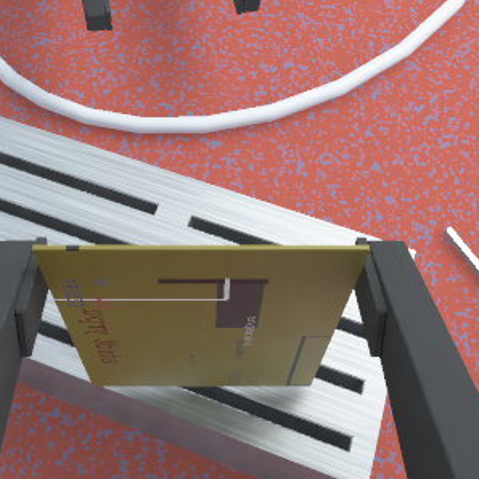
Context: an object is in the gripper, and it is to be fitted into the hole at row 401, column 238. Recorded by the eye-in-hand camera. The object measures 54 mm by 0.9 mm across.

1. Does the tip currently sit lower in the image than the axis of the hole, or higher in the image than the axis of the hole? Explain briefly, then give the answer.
Tip at (201, 384), hole at (238, 401)
Gap along the axis ≈ 2.4 mm
Pushed straight in, it lands at (201, 386)
Its miss has a component of 15.0 px toward the top of the picture
Scale that way ≈ 4.28 px/mm
Offset = 15.0 / 4.28 = 3.5 mm
=> Higher
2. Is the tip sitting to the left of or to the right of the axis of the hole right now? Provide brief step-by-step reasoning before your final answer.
Tip at (201, 384), hole at (238, 401)
Gap along the axis ≈ 2.4 mm
Pushed straight in, it lands at (201, 386)
Its miss has a component of 37.1 px to the left
Scale that way ≈ 4.0 px/mm
Offset = 37.1 / 4.0 = 9.3 mm
=> Left
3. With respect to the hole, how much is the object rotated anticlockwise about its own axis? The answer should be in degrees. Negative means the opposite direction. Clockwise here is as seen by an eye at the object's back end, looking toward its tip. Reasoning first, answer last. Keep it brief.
Across its tip, its midline runs from (98, 384) to (304, 384)
Matched to the hole, that would run from (107, 348) to (301, 422)
So it's rolled about 20° anticlockwise
=> 20
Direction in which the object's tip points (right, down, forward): [0.00, 0.60, 0.80]
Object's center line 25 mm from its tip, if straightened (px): (201, 356)
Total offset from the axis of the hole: 9.9 mm
